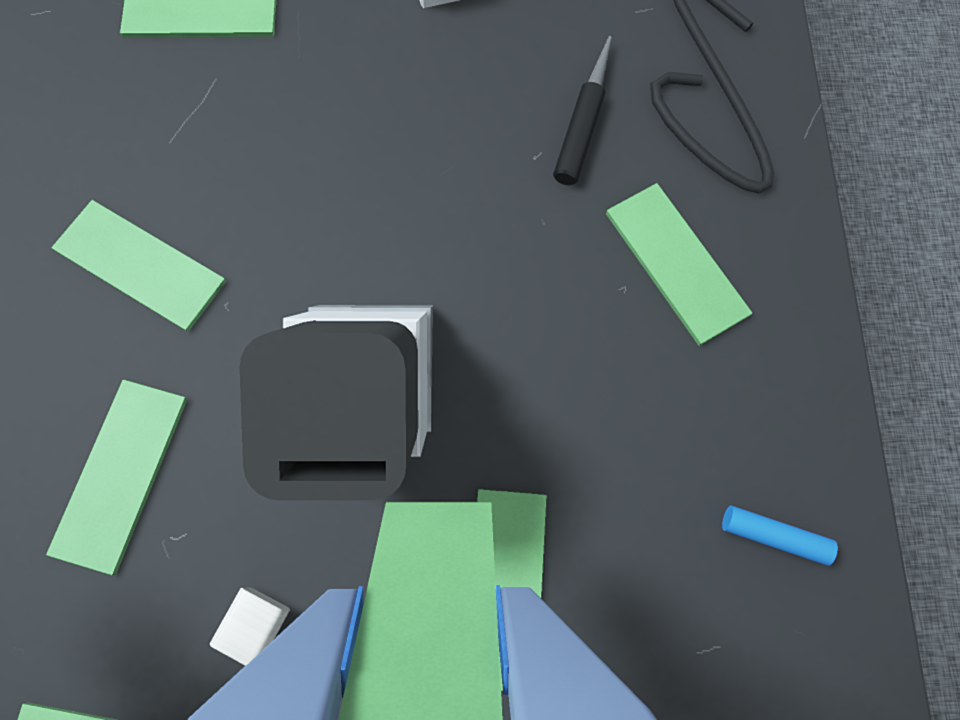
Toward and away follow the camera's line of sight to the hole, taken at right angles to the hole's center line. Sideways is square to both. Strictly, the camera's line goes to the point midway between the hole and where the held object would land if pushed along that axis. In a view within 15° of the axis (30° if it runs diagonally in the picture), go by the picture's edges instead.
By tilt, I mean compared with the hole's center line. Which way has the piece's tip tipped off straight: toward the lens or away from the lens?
Toward the lens, by 11°.

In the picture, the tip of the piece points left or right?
left

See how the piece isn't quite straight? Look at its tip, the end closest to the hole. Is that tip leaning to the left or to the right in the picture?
Left

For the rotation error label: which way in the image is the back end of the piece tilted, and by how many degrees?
Right, 4°

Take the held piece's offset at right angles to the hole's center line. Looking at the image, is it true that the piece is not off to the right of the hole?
No
